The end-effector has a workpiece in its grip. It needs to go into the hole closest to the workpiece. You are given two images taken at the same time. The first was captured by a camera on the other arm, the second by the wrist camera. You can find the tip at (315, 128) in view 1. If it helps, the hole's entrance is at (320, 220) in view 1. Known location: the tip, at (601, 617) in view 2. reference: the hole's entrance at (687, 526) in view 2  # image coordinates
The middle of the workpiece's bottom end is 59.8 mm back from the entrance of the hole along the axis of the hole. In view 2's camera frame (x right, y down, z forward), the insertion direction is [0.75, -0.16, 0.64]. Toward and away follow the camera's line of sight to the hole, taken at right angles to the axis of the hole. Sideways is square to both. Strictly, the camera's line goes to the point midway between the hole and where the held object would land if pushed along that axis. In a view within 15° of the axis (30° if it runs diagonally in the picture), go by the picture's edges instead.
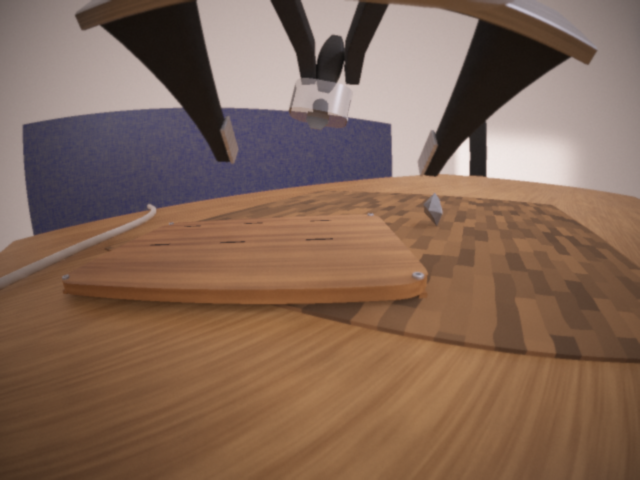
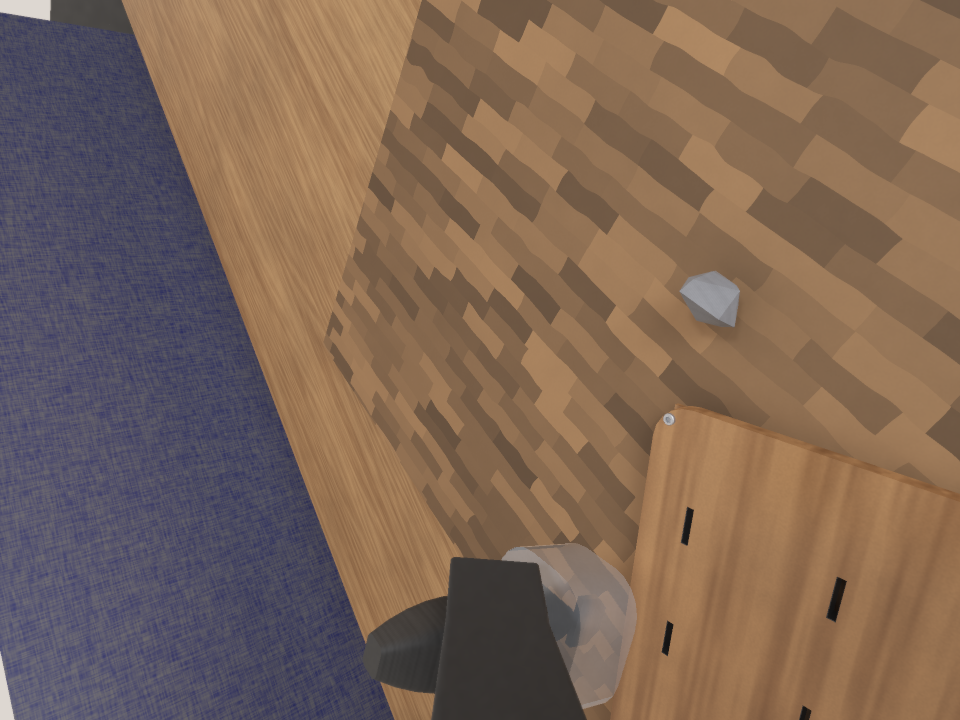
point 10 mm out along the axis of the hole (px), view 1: (320, 205)
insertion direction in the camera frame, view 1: [0.04, 0.96, 0.26]
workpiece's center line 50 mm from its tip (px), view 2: (445, 643)
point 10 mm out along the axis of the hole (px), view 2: (671, 536)
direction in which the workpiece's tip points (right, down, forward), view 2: [0.81, 0.11, 0.58]
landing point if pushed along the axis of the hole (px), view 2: (714, 542)
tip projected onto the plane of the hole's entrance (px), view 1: (319, 223)
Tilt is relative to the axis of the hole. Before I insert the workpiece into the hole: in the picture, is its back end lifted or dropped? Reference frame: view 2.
Lifted
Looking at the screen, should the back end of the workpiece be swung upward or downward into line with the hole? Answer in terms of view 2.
downward
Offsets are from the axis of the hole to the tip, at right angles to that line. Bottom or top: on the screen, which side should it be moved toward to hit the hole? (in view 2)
top
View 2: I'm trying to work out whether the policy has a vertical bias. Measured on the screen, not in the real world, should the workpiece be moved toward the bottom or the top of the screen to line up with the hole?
Top
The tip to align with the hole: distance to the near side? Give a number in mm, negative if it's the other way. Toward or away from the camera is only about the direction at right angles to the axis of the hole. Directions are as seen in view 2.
-6
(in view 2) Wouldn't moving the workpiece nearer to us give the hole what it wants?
No
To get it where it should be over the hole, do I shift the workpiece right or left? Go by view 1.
right
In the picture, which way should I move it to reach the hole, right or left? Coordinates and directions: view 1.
right
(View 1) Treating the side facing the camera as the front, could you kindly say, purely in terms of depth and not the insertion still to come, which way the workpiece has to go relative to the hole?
Toward the back
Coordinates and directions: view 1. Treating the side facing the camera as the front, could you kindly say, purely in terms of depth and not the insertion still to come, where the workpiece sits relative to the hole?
In front of it
